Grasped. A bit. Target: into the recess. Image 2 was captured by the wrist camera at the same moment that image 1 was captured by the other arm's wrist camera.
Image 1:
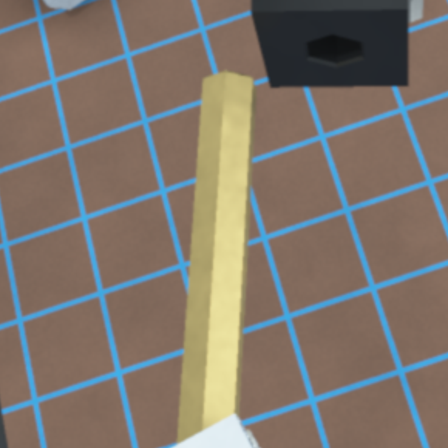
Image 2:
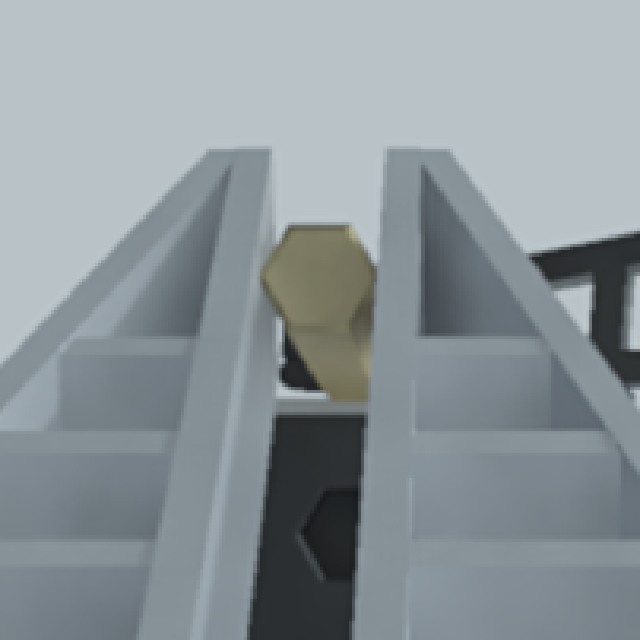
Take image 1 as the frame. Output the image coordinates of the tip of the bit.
[230, 81]
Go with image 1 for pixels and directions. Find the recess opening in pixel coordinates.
[334, 51]
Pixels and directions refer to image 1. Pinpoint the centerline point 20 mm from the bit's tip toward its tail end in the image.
[217, 286]
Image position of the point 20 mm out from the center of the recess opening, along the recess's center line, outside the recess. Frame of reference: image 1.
[329, 252]
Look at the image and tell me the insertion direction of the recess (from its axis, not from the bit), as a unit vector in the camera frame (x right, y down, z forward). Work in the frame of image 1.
[0.03, -0.95, 0.32]
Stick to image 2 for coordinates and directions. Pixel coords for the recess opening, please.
[349, 533]
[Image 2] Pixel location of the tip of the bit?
[355, 363]
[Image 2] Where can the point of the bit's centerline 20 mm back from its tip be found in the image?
[342, 332]
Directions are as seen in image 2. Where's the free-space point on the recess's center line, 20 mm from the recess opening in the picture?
[335, 526]
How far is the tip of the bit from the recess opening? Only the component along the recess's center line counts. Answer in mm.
3.3 mm
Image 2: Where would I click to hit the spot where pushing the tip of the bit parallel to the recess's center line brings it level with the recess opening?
[357, 367]
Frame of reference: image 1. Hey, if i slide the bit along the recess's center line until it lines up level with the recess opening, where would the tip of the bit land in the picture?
[232, 50]
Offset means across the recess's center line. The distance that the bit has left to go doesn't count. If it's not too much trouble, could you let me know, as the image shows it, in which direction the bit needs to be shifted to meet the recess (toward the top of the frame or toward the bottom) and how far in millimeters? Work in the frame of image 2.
Toward the bottom of the frame, 9.7 mm
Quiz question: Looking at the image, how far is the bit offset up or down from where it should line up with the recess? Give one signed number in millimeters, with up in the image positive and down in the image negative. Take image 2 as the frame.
+9.7 mm
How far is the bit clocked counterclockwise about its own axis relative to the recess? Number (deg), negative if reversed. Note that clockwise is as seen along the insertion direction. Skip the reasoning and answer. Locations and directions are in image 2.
0.0
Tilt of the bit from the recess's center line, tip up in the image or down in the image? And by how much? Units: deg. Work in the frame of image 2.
0.2 deg down
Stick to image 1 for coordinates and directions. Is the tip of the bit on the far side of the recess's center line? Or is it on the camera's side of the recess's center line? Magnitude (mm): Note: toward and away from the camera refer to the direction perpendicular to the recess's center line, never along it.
0.8 mm to the far side
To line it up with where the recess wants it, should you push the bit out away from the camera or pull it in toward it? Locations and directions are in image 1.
Pull in
